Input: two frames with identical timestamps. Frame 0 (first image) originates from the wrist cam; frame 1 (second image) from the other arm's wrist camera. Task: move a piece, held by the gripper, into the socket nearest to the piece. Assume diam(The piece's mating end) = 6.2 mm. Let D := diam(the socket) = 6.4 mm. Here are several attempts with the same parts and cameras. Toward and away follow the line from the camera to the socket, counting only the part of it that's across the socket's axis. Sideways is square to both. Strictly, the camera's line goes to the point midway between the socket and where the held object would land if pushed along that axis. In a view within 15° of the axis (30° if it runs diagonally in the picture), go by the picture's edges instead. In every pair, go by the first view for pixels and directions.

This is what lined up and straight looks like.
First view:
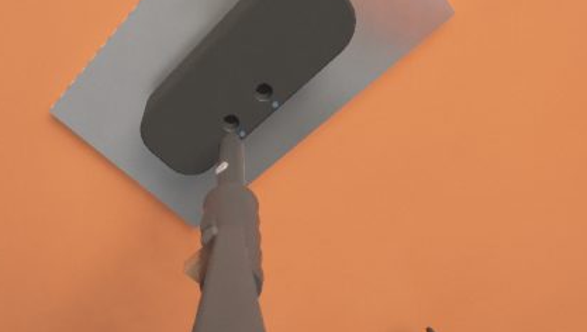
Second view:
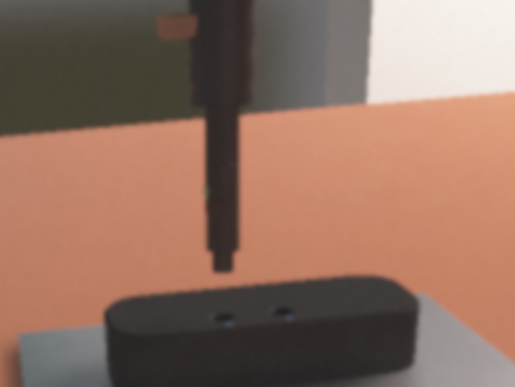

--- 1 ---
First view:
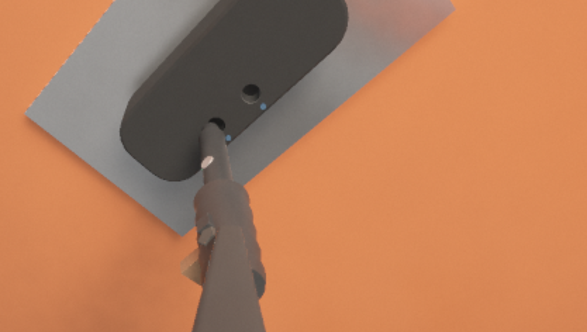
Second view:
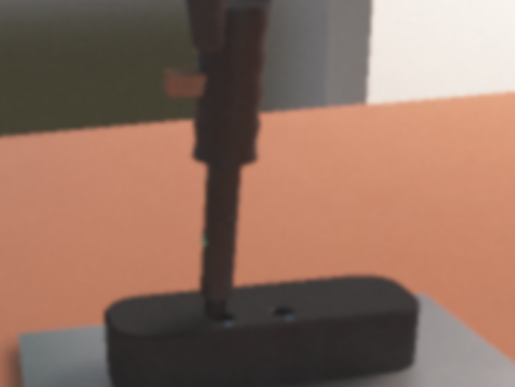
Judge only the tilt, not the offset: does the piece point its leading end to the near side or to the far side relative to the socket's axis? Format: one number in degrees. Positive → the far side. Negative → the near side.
-2.5
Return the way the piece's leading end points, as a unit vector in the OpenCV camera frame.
[-0.10, -0.70, 0.70]

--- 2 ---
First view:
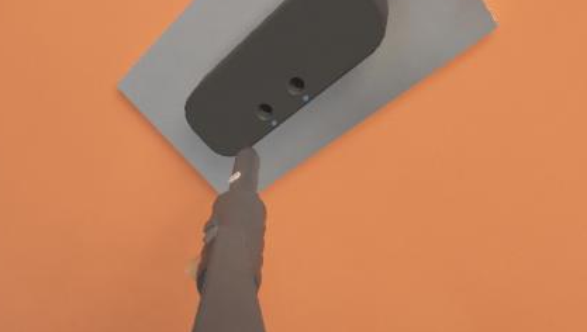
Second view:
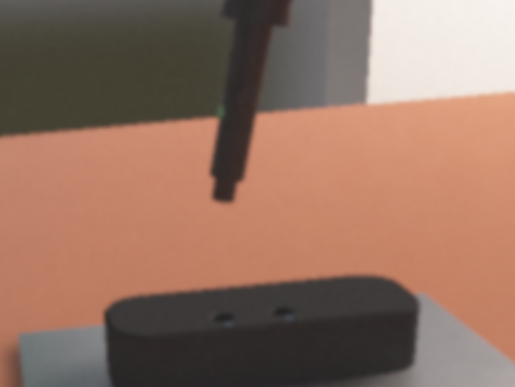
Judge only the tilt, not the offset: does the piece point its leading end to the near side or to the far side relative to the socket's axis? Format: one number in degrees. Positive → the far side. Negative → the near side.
7.5
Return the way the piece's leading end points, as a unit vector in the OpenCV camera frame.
[0.09, -0.61, 0.79]
